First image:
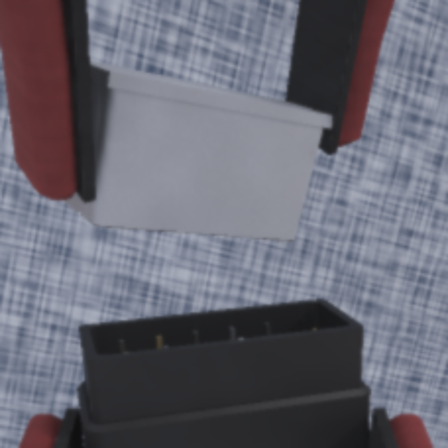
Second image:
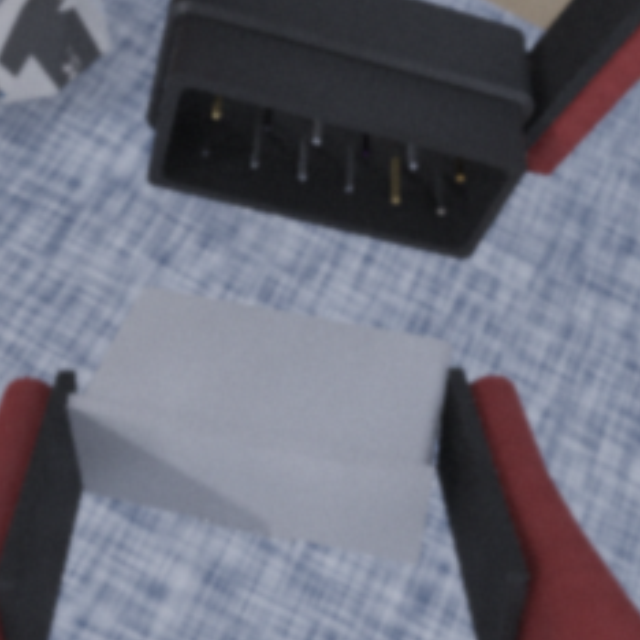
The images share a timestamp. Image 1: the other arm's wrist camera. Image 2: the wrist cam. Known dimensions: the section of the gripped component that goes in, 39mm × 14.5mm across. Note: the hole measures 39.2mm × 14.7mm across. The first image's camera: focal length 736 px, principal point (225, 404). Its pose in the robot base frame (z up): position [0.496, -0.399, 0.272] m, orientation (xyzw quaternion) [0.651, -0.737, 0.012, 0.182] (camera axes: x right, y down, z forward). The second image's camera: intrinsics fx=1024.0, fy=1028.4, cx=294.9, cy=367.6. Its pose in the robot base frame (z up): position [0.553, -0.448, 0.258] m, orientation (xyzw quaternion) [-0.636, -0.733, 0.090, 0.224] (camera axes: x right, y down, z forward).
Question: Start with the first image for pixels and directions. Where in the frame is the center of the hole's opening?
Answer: (217, 326)

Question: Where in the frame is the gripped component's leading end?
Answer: (183, 222)

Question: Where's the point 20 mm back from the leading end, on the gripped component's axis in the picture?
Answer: (207, 99)

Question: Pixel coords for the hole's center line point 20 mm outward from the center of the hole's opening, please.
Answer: (212, 195)

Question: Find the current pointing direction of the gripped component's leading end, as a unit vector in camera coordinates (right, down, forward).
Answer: [-0.21, 0.88, 0.43]

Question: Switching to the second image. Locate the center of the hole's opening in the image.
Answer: (333, 174)

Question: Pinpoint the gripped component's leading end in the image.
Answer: (292, 354)

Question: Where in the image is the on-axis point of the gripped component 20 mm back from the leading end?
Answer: (247, 475)

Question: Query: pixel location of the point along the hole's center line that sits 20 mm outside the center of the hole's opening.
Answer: (326, 307)

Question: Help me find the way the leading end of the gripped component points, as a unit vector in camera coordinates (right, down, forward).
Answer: [0.25, -0.69, 0.68]

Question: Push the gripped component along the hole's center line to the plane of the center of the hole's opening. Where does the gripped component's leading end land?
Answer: (298, 272)

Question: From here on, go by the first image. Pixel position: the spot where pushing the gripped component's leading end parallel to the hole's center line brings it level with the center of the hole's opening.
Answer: (188, 298)

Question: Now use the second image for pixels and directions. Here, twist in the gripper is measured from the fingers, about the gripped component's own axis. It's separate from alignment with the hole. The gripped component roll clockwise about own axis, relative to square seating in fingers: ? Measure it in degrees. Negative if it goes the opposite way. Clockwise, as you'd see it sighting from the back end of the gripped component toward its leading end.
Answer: 0

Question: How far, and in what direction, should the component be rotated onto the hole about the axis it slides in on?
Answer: 17 degrees clockwise

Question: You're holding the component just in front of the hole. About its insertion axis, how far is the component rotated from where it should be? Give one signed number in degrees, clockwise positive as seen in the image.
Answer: -17°

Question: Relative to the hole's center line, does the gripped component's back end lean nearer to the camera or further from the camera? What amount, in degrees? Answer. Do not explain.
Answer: nearer, 9°

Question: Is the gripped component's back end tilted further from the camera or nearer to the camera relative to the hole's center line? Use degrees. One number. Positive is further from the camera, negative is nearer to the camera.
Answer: -9

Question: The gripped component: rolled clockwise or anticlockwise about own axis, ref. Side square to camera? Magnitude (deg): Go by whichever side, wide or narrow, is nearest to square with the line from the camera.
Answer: anticlockwise, 14°

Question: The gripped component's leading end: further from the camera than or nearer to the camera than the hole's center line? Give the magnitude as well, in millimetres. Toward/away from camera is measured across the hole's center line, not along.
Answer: further, 18.0 mm

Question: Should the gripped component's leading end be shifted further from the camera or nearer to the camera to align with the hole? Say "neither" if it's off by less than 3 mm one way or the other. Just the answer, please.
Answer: nearer

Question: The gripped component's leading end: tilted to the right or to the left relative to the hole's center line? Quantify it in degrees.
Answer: right, 11°

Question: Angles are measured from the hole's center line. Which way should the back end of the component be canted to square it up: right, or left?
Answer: It should be canted right.

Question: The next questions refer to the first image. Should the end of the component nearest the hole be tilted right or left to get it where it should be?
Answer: right
